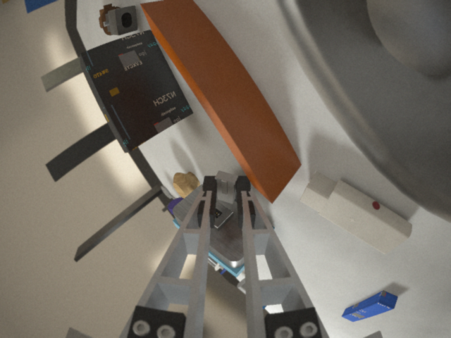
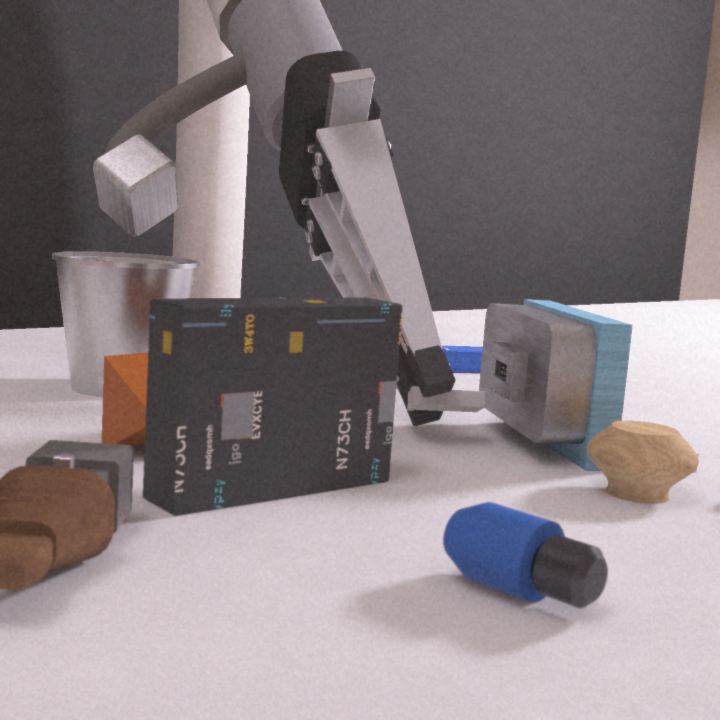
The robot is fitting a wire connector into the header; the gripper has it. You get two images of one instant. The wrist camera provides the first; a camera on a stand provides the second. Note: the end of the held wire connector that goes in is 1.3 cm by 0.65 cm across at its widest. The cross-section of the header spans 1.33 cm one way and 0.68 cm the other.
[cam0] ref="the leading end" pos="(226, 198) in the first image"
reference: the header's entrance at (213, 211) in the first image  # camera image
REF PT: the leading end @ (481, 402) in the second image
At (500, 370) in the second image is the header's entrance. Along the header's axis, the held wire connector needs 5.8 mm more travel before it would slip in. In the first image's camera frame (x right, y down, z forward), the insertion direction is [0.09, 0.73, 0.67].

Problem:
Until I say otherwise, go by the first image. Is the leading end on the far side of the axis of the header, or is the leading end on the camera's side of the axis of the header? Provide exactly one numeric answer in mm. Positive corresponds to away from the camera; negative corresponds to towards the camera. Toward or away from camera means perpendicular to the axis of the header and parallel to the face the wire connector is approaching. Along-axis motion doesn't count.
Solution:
6.3

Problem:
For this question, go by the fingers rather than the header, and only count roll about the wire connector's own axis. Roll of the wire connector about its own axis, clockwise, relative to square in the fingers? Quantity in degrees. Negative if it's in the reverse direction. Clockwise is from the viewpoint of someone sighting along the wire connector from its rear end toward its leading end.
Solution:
20

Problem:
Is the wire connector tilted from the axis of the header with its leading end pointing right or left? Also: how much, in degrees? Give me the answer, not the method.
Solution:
Left, 4 degrees

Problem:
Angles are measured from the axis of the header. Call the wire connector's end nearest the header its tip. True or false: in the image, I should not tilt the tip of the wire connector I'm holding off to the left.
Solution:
True

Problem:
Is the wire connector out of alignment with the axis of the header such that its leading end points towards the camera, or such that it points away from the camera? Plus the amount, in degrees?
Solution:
Away, 4 degrees

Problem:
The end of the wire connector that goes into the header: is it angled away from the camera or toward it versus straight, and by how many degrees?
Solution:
Away from the camera, 4°

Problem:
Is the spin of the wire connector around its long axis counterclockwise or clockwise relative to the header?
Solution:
Counterclockwise

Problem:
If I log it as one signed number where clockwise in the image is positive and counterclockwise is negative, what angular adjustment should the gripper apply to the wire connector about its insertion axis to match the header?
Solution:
20°

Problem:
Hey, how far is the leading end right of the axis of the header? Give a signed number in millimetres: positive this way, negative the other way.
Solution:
11.7

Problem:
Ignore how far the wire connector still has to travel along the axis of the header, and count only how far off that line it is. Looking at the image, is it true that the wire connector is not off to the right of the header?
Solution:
No
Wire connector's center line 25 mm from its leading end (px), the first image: (226, 178)
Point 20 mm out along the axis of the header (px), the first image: (210, 196)
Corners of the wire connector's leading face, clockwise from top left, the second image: (477, 396), (485, 391), (485, 408), (477, 412)
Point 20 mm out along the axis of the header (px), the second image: (450, 368)
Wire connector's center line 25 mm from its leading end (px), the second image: (417, 399)
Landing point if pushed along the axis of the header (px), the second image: (495, 402)
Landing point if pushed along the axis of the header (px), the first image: (227, 202)

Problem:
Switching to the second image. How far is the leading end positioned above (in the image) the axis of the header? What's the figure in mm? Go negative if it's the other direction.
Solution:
-12.3
